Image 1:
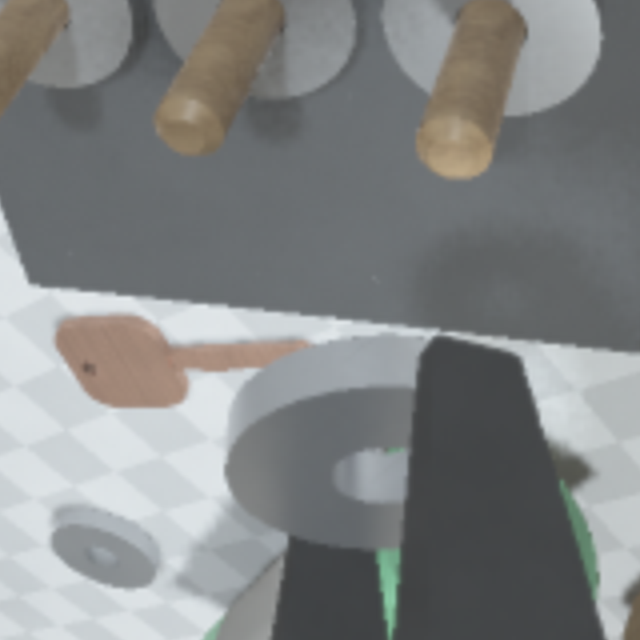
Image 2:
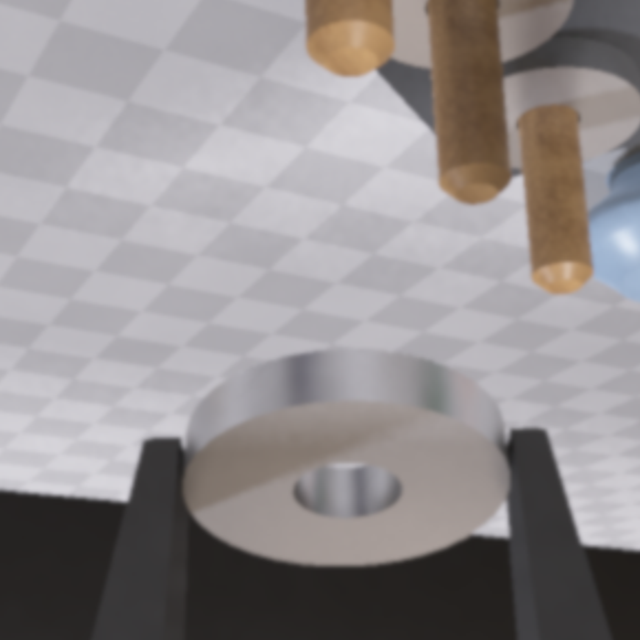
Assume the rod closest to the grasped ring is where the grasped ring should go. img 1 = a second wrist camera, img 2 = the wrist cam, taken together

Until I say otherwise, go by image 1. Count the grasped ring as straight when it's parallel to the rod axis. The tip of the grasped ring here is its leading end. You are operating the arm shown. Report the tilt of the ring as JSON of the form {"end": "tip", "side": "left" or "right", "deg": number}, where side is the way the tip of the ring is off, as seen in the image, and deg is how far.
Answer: {"end": "tip", "side": "left", "deg": 15}

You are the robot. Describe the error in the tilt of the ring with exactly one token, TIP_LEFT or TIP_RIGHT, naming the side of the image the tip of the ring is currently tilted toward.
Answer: TIP_LEFT

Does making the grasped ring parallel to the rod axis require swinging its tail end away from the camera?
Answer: no

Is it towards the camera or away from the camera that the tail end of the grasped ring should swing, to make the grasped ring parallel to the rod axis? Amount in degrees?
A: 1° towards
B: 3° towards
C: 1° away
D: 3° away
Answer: B

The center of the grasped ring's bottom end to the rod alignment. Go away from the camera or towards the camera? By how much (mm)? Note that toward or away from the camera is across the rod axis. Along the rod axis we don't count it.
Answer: 2 mm away

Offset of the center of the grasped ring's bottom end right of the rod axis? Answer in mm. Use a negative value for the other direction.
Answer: 1

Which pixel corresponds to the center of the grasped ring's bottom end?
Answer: [383, 426]

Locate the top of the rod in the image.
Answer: [450, 158]

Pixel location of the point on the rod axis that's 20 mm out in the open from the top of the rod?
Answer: [414, 275]

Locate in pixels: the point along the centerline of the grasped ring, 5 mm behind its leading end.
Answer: [384, 471]

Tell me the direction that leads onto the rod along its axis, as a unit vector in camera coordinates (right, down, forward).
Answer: [0.19, -0.76, 0.63]

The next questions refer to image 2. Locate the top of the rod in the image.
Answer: [351, 62]

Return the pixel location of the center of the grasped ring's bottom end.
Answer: [346, 440]

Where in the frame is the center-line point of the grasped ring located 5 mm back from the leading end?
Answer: [347, 486]

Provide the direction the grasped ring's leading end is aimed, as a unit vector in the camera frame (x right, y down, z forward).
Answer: [-0.05, -0.83, 0.55]

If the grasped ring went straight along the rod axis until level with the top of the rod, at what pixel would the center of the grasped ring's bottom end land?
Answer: [333, 57]

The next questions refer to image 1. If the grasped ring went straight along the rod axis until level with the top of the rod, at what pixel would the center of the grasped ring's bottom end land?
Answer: [464, 151]
